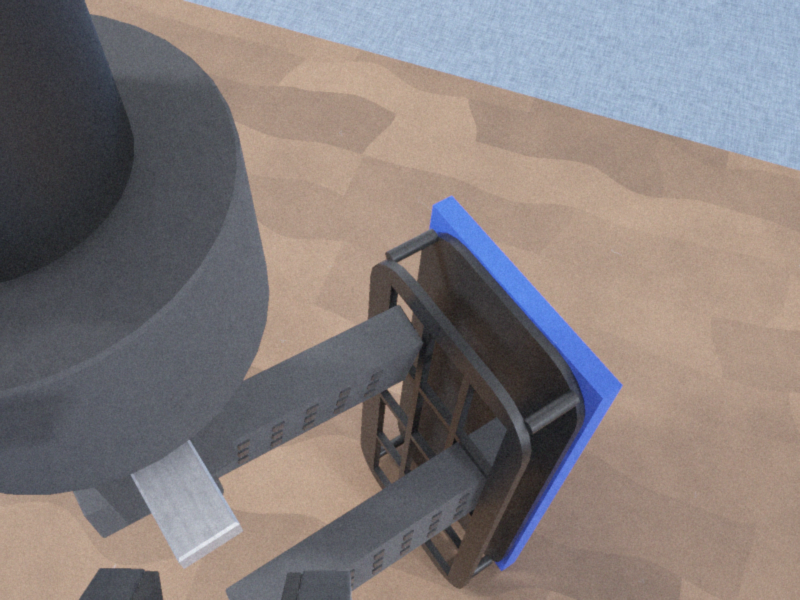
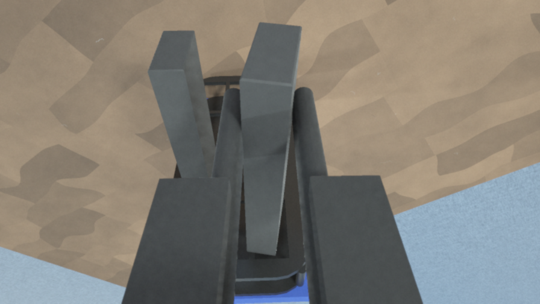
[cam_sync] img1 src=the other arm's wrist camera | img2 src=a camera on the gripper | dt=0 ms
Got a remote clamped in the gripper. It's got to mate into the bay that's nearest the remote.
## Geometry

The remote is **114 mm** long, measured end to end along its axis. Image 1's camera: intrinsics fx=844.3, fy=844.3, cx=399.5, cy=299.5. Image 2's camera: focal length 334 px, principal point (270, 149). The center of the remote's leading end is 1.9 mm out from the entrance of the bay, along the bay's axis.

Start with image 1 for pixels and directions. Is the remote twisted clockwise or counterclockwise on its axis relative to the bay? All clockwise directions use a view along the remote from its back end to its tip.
clockwise
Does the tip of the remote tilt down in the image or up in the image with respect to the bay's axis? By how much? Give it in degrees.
down, 2.3°
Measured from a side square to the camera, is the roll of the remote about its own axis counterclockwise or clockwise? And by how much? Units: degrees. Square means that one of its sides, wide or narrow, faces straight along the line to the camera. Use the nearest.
counterclockwise, 15.0°
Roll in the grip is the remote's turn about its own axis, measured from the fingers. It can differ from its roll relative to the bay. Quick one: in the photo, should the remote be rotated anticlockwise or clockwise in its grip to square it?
It should be rotated anticlockwise in its grip.
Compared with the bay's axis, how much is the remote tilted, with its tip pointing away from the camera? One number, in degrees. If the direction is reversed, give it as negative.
0.0
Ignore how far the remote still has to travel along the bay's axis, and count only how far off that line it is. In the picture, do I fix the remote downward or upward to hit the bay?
Fix it upward in the picture.
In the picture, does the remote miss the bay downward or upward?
It misses downward in the picture.
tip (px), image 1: (403, 343)
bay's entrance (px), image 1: (403, 334)
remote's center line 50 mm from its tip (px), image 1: (274, 408)
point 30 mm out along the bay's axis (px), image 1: (329, 375)
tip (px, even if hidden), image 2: (266, 225)
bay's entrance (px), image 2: (270, 227)
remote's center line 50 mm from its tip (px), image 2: (268, 171)
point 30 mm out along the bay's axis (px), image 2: (270, 197)
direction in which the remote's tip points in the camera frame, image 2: [-0.03, 0.67, 0.74]
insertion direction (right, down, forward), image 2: [0.01, 0.68, 0.73]
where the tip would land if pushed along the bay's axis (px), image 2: (266, 227)
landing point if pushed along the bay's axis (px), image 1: (407, 340)
